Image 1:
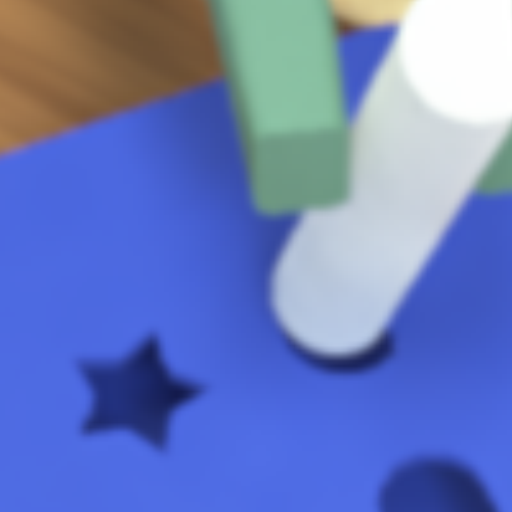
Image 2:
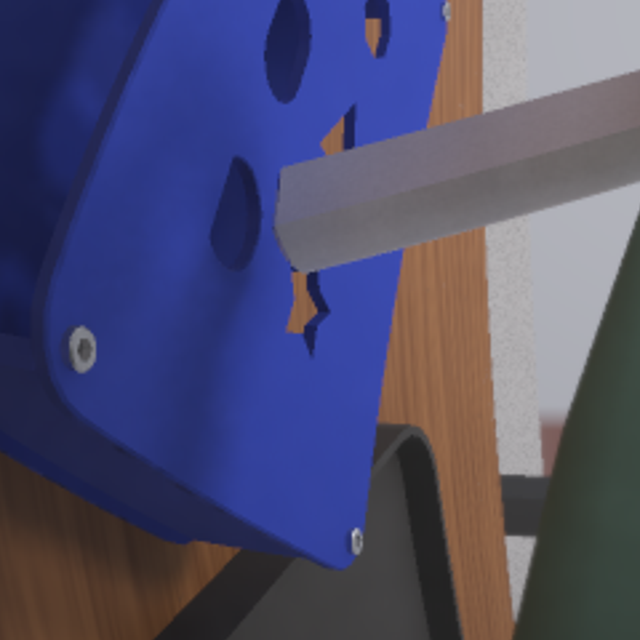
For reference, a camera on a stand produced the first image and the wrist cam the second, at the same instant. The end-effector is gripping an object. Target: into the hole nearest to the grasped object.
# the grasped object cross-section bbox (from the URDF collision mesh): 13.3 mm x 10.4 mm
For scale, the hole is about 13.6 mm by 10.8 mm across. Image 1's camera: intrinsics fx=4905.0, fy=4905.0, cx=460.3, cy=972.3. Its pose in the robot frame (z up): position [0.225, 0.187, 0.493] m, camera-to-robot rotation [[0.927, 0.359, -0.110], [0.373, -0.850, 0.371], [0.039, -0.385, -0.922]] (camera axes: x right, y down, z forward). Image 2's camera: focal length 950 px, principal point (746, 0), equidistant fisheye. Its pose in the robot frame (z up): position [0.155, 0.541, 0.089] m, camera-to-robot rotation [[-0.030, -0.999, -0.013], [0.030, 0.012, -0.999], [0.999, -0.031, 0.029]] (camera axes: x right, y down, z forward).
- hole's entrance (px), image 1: (344, 317)
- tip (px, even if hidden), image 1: (333, 294)
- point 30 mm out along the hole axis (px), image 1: (349, 169)
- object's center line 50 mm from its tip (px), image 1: (408, 164)
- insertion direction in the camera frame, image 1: [-0.04, 0.38, 0.92]
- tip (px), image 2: (284, 220)
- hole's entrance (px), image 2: (235, 213)
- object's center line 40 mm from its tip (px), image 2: (602, 134)
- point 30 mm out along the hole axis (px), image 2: (469, 220)
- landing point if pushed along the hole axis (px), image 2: (240, 218)
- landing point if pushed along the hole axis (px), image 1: (332, 323)

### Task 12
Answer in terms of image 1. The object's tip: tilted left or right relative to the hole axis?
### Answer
left

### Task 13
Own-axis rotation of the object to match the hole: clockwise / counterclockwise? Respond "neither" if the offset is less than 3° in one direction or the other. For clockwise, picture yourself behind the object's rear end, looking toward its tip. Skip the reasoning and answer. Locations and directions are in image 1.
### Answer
counterclockwise

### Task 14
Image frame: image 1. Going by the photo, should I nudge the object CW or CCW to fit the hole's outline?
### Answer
Nudge it 16.5° CCW.

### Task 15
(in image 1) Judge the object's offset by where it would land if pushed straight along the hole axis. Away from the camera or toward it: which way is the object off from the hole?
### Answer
toward

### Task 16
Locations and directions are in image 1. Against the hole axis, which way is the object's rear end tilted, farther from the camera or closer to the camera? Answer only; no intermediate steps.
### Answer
closer

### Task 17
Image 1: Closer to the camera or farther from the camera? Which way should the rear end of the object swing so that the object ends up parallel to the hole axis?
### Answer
farther

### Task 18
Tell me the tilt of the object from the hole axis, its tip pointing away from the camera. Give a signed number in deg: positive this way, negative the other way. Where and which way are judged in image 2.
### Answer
-8.4

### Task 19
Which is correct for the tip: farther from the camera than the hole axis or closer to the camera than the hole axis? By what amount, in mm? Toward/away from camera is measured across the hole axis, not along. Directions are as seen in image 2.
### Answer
farther, 1.3 mm

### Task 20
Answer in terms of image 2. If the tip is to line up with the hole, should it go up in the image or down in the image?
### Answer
up
